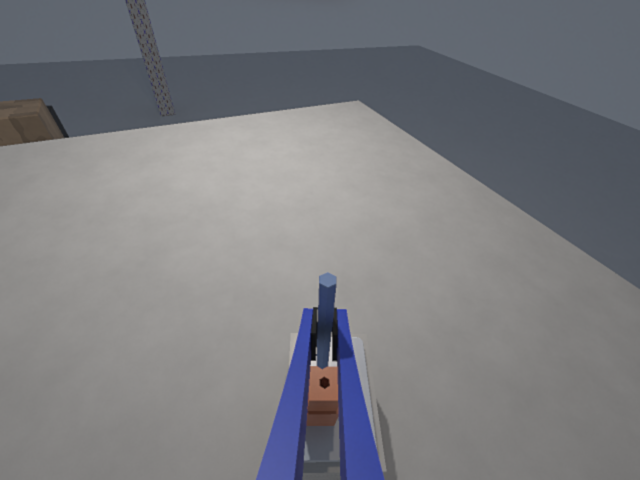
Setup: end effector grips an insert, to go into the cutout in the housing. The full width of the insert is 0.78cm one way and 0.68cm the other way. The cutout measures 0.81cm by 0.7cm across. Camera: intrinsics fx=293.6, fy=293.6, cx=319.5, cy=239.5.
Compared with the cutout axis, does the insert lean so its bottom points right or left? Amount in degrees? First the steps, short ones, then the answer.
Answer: Bottom at (322, 362)
50 mm back along its center line: (325, 317)
If it were straight, that would be at (331, 318)
The difference has a component of 6.2 px left
At about 2.21 px/mm, that's 6.2 / 2.21 = 2.8 mm
Its upper end leans asin(2.8 / 50) = 3° that way, so its bottom points right
Final answer: 3° right
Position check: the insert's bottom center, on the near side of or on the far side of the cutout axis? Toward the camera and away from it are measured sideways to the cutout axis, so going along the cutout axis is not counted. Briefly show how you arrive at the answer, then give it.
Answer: Bottom at (322, 362), cutout at (324, 382)
Gap along the axis ≈ 38.0 mm
Pushed straight in, it lands at (317, 385)
Its miss has a component of 5.0 px to the near side
Scale that way ≈ 1.56 px/mm
Offset = 5.0 / 1.56 = 3.2 mm
Final answer: near side
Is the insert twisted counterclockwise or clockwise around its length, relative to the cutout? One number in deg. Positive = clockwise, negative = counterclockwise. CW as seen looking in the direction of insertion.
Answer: 3
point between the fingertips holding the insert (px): (324, 319)
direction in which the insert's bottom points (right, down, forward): [-0.02, 0.71, 0.71]
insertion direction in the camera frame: [-0.08, 0.70, 0.71]
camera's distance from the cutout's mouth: 22.0 cm
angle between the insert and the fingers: 65°
